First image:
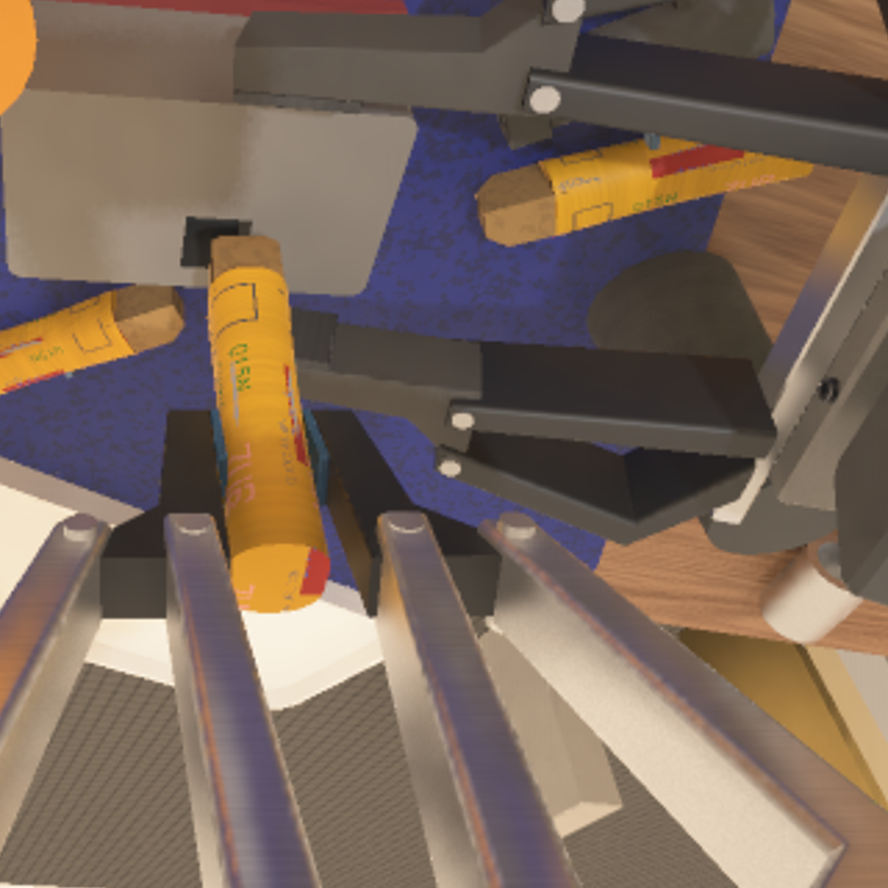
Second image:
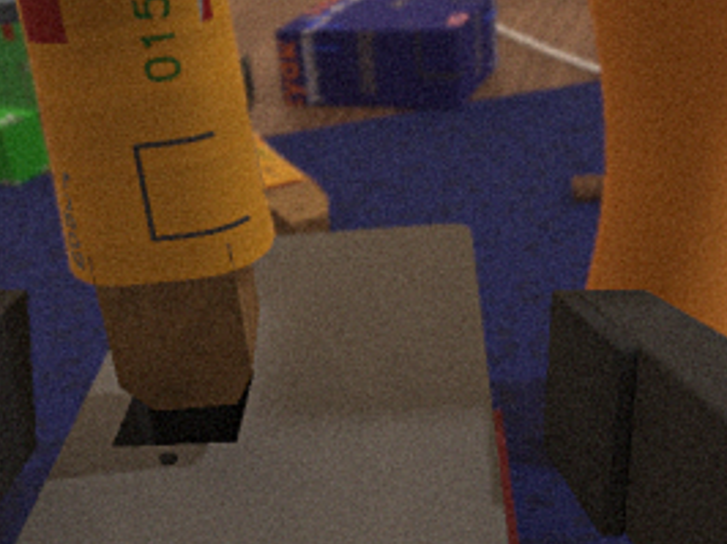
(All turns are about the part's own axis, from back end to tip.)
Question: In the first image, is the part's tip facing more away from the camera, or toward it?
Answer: Away
